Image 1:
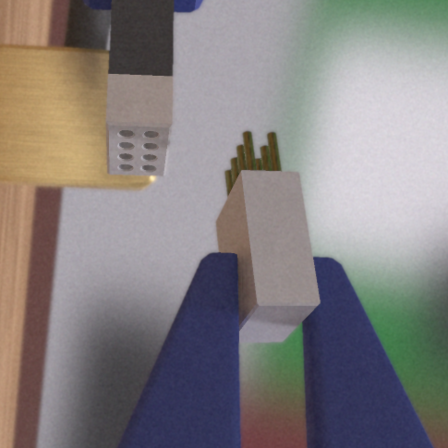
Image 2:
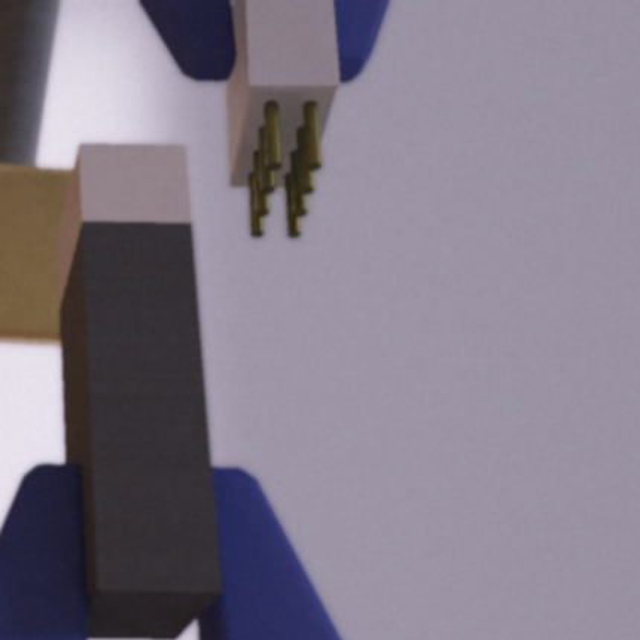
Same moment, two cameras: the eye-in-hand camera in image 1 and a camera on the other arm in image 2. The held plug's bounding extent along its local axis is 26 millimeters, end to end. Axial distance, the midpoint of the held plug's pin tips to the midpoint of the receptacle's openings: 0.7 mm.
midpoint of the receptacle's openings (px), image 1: (137, 152)
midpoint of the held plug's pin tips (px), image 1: (249, 153)
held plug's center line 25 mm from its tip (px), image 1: (270, 318)
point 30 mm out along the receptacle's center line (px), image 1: (131, 354)
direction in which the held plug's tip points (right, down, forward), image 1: [-0.06, -0.90, 0.44]
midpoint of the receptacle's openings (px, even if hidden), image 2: (117, 192)
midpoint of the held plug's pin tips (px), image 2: (284, 202)
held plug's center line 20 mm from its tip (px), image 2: (275, 38)
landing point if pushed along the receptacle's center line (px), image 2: (285, 208)
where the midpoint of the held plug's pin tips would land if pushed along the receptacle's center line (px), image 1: (249, 149)
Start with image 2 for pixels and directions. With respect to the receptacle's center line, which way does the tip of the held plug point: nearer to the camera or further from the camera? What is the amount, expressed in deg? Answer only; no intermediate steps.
nearer, 4.8 deg
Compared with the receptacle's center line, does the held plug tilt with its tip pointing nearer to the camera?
yes
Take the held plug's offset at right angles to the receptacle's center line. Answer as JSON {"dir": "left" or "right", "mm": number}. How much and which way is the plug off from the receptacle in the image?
{"dir": "right", "mm": 15}
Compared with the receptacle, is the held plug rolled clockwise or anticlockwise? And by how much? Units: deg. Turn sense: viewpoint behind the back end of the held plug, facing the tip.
clockwise, 6.5 deg
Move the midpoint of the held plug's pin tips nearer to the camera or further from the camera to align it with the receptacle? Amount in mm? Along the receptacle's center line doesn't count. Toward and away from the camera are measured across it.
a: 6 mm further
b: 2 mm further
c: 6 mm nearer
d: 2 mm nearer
c
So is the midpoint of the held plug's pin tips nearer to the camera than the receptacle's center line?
no
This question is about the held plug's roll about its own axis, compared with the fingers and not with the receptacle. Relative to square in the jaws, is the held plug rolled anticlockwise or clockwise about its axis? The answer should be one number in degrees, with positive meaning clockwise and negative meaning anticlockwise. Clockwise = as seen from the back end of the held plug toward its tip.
6.3
